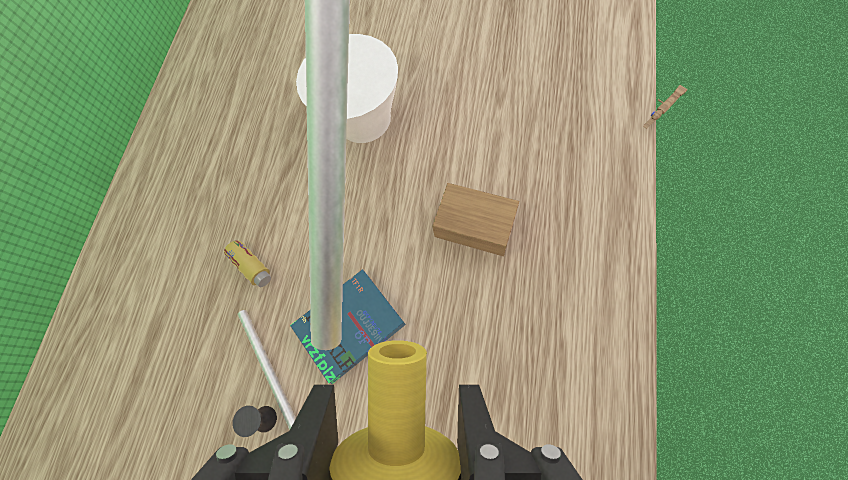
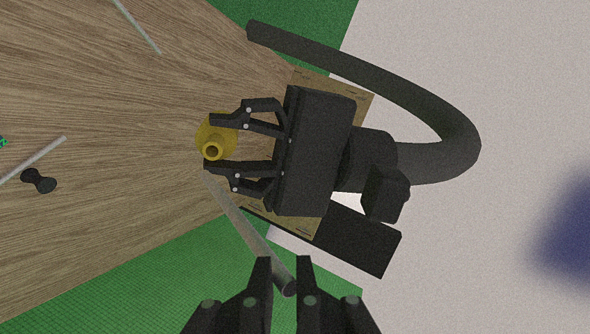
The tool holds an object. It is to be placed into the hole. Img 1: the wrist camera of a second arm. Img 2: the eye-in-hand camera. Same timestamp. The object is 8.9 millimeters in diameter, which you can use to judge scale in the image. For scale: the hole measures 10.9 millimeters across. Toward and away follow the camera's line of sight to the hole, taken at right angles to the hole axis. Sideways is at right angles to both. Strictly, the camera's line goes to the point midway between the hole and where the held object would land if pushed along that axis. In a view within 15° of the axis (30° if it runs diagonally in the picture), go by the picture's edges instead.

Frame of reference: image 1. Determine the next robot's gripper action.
Tilt the object's tail end 2° to the left and 21° away from the viewer, pivoting on its tip. Move the object 21 mm to the right and 6 mm toward the viewer. Then guide it straight in.
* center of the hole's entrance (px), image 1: (397, 350)
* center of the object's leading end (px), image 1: (326, 339)
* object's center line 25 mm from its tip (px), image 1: (326, 270)
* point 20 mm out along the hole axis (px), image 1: (398, 284)
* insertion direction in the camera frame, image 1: [-0.02, 0.99, 0.15]
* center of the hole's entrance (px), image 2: (212, 151)
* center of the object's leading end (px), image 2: (204, 174)
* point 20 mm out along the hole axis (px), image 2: (209, 158)
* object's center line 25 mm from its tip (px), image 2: (212, 184)
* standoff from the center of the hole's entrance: 2 mm
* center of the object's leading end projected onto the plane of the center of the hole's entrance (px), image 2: (205, 173)
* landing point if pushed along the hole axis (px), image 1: (326, 345)

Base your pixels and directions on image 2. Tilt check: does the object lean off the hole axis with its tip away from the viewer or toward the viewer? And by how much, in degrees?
10° away
